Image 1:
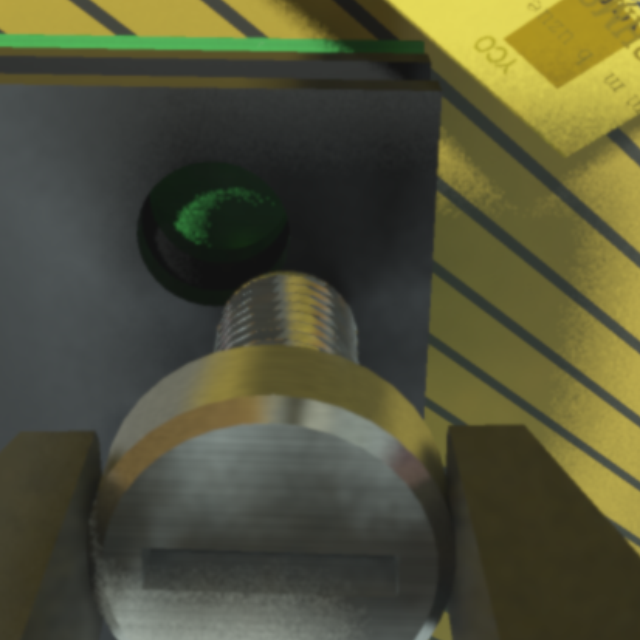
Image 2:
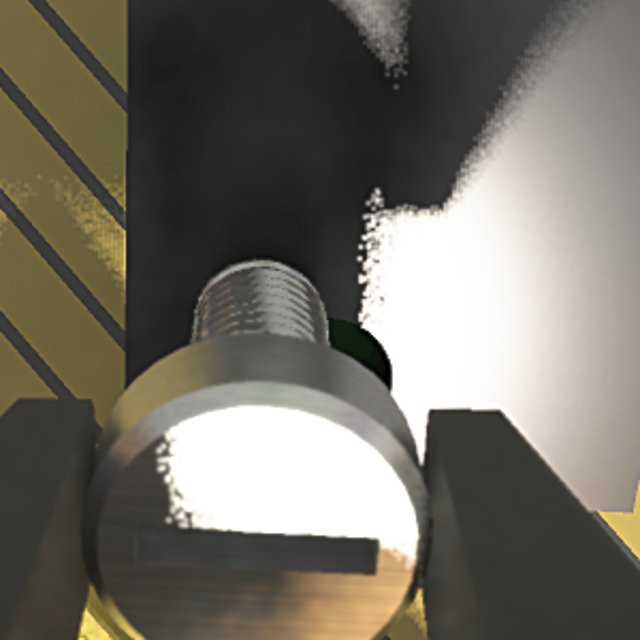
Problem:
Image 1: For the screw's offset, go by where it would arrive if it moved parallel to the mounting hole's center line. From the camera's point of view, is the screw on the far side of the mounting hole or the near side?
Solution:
The far side

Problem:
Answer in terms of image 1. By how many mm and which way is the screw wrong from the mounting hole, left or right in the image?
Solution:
9.4 mm right

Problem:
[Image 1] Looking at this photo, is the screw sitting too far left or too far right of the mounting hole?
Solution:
It's sitting too far right.
